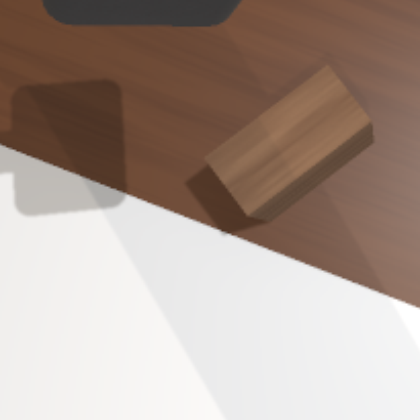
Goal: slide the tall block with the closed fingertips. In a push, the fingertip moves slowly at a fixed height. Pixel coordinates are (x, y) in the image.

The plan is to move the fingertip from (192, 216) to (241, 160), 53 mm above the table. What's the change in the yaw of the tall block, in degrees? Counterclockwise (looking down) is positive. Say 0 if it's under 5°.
-22
